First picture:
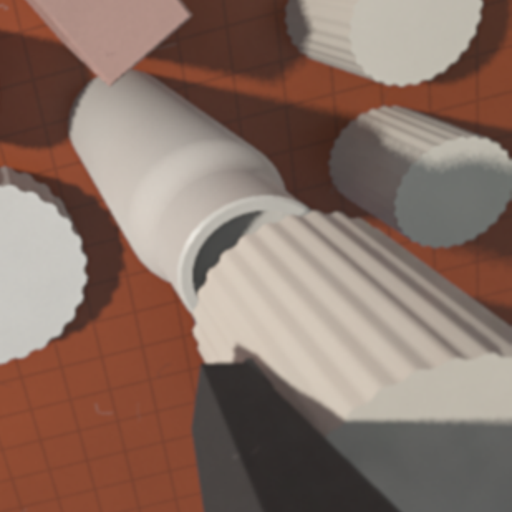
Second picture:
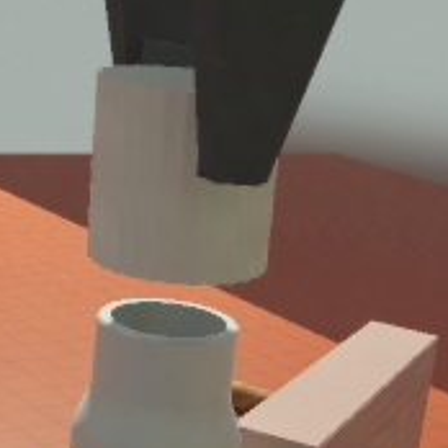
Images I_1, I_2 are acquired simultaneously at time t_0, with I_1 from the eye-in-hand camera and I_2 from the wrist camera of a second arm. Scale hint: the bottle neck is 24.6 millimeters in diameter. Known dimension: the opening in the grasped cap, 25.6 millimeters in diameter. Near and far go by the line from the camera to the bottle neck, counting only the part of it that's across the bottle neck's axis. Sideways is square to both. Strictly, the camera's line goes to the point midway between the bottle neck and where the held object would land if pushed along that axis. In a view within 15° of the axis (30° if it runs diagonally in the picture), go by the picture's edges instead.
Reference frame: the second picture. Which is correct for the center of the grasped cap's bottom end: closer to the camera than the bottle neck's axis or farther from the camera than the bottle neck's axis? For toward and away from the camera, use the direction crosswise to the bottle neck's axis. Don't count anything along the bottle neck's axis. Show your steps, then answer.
The second picture: leading end at [177, 259], bottle neck at [169, 318]
The first picture: leading end at [297, 307], bottle neck at [254, 268]
Let g be the gap along the axis, d the offset away from the second picture's camera, and s the offset to the right in the second picture
s ≈ 0.3 mm
In the second picture it looks 10.2 mm out along the axis: 0.96 g + 0.29 d = 10.2
In the first picture it looks 7.6 mm out along the axis: 0.61 g - 0.73 d - 0.32 s = 7.6
Solving: g = 11.0 mm, d = -1.3 mm
=> Closer
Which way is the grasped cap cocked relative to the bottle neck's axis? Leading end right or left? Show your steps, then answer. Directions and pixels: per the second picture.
Leading end at [177, 259]
20 mm back along its center line: [186, 141]
If it were straight, that would be at [190, 141]
The difference has a component of 3.4 px left
At about 6.16 px/mm, that's 3.4 / 6.16 = 0.6 mm
Its tail end leans asin(0.6 / 20) = 2° that way, so its leading end points right
=> Right
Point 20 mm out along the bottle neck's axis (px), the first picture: [323, 343]
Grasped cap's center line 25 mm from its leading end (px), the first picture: [416, 440]
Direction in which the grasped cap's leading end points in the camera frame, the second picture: [-0.11, 0.94, 0.33]
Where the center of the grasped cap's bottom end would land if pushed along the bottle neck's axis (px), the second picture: [170, 321]
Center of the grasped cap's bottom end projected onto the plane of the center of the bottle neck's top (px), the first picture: [262, 269]
